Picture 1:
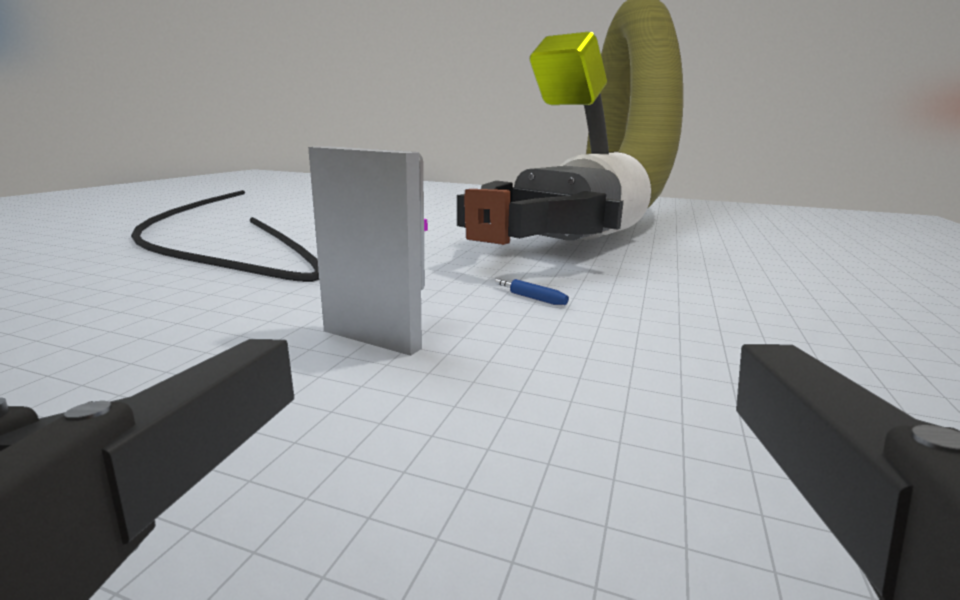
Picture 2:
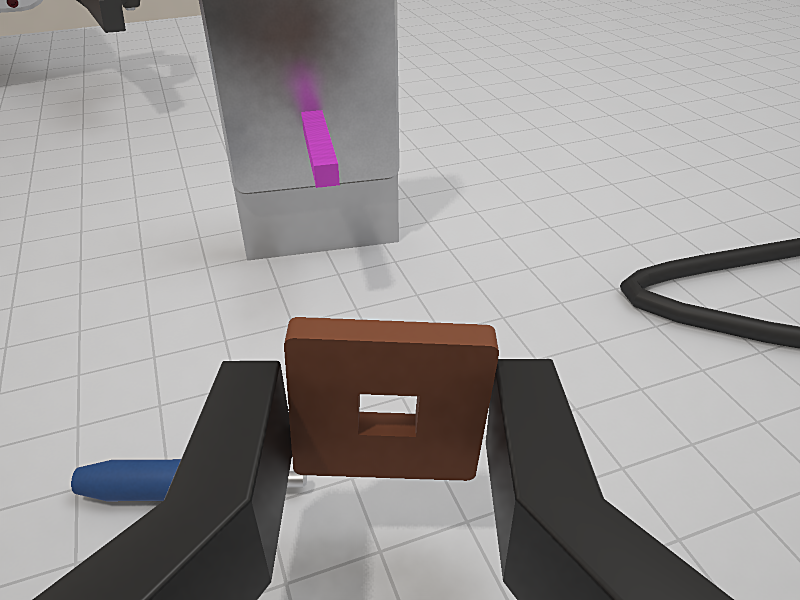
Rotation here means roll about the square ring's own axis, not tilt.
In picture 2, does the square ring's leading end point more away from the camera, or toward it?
Away
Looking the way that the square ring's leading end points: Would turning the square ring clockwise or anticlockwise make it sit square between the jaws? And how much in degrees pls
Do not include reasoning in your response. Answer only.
Anticlockwise, 4°
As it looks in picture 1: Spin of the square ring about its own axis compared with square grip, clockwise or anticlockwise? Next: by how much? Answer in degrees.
Anticlockwise, 4°
